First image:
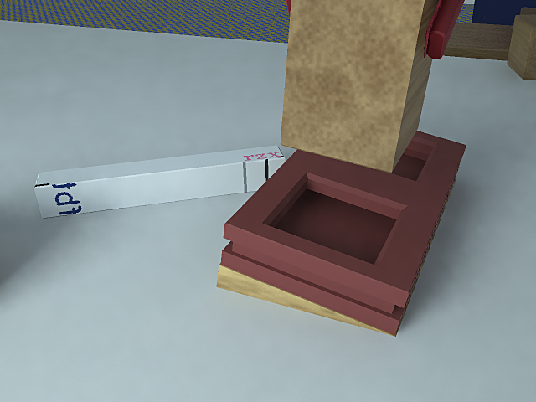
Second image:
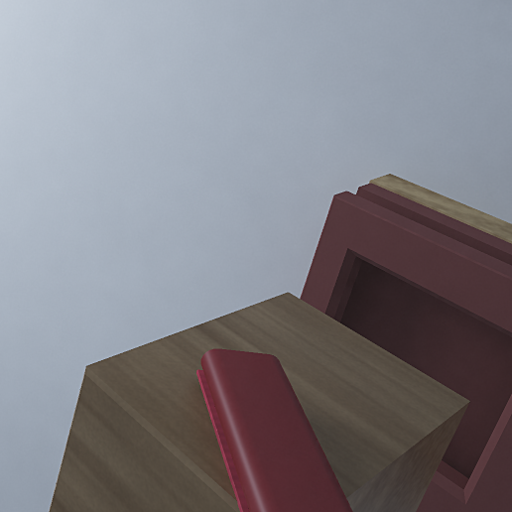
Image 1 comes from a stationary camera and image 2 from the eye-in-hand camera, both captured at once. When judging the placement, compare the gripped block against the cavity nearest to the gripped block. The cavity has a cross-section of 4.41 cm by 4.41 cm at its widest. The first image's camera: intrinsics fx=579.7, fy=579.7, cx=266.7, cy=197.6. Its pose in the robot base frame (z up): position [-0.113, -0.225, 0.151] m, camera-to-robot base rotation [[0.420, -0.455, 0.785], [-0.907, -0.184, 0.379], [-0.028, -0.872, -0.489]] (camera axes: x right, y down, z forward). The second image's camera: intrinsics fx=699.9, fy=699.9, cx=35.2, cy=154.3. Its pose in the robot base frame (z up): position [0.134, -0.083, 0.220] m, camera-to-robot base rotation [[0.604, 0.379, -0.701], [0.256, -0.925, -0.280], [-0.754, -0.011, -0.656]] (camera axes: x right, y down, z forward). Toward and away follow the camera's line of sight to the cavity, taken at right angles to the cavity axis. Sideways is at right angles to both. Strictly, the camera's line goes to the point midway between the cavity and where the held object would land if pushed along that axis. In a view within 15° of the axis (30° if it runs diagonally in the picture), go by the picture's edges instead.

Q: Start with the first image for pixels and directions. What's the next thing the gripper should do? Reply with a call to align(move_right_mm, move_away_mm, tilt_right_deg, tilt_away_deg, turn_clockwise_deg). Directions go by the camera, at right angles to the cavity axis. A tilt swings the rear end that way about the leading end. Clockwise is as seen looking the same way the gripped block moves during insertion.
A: align(1.5, -1.3, 4, -1, 0)
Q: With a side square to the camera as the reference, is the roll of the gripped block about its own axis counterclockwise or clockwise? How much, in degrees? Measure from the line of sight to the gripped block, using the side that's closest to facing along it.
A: Clockwise, 14°
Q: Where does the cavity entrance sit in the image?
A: (338, 214)
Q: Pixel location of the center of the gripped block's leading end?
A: (351, 138)
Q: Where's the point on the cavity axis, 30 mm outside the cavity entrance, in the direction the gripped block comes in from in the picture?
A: (352, 150)
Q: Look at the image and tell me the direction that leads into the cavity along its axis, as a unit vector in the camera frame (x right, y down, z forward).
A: [-0.12, 0.83, 0.54]
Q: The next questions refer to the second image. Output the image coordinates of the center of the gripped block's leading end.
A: (340, 416)
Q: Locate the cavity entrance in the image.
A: (404, 371)
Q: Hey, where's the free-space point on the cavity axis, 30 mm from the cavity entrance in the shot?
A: (344, 412)
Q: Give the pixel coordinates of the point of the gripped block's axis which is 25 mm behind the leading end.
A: (280, 453)
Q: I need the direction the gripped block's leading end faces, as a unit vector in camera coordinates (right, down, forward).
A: [0.77, -0.08, 0.63]
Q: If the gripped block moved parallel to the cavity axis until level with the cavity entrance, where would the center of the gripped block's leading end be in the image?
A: (410, 368)
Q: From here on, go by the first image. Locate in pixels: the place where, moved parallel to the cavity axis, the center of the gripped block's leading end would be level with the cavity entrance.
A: (335, 211)
